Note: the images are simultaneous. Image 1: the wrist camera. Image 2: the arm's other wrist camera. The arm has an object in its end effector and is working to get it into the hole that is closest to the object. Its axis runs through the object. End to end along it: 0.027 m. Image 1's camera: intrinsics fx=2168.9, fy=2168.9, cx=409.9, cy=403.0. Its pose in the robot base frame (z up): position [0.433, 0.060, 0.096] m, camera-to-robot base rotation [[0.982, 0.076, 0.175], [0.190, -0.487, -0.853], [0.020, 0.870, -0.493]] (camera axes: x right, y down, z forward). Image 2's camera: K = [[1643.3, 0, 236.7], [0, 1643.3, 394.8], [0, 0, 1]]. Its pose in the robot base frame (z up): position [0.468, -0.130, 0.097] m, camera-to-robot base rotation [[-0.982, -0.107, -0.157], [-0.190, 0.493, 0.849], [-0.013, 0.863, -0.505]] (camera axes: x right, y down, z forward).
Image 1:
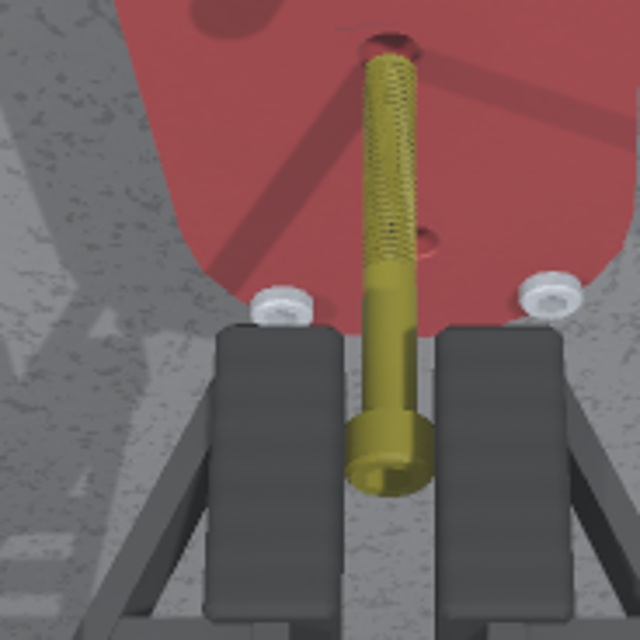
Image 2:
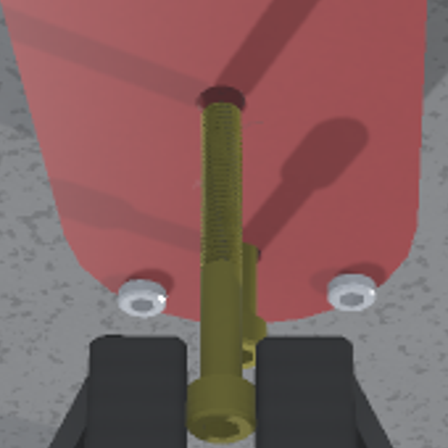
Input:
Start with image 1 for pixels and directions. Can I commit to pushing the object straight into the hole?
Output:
Yes. It's lined up and straight, so guide it straight in.
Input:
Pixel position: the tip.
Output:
[389, 69]
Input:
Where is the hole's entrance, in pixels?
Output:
[389, 54]
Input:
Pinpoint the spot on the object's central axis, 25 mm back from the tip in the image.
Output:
[389, 451]
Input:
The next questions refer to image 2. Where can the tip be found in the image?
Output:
[221, 114]
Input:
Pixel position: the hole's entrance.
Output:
[221, 102]
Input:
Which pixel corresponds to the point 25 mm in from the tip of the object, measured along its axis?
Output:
[221, 408]
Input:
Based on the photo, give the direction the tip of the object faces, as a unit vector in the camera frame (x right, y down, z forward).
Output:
[0.00, -0.87, 0.50]
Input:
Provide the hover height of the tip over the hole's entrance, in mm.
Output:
1.1 mm
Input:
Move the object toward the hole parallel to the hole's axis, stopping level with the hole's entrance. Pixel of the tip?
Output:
[221, 102]
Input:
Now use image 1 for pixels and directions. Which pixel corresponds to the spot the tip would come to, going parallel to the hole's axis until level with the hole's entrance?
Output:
[389, 54]
